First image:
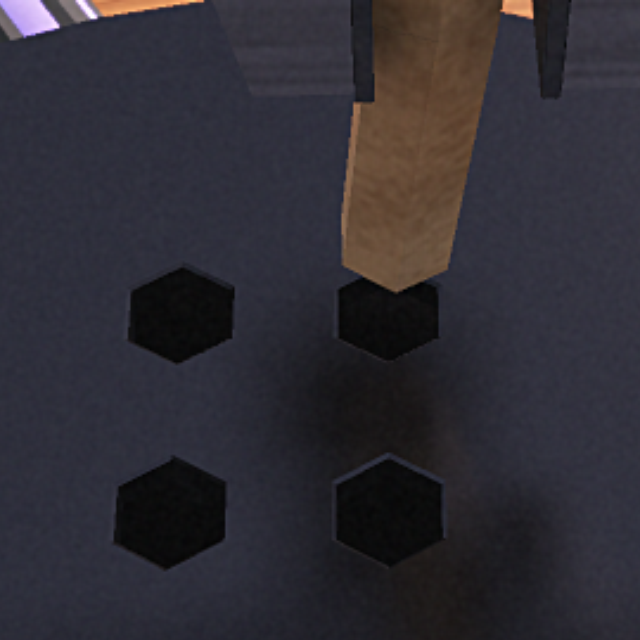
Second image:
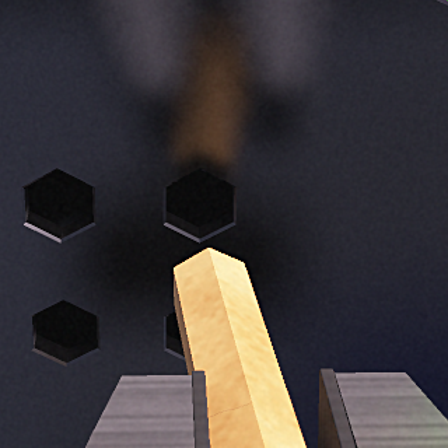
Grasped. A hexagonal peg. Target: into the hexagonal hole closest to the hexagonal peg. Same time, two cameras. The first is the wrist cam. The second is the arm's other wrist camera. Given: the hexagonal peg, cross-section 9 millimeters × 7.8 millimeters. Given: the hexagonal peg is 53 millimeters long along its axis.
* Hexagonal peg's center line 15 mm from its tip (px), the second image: (231, 367)
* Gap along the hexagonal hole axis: 12.1 mm
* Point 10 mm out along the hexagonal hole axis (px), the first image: (386, 233)
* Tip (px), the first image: (393, 245)
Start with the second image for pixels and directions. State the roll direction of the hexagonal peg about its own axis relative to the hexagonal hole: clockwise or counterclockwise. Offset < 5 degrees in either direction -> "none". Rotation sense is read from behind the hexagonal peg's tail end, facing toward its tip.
none
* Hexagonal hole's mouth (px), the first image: (387, 310)
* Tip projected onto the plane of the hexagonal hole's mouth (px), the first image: (395, 338)
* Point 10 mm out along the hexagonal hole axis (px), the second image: (202, 249)
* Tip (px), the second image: (208, 281)
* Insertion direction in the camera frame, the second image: [0.01, -0.36, 0.93]
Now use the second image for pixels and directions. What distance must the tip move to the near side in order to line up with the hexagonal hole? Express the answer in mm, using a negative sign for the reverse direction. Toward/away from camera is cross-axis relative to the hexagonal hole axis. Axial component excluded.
+2.7
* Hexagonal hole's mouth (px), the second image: (199, 206)
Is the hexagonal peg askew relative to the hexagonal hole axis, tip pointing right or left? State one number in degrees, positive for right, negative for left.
-6
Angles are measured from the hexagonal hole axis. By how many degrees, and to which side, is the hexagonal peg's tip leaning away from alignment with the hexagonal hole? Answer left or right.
6 degrees, left
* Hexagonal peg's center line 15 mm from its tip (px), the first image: (415, 105)
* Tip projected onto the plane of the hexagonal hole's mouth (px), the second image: (204, 225)
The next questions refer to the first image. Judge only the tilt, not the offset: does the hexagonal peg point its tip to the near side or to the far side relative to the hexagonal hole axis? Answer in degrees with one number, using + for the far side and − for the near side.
0
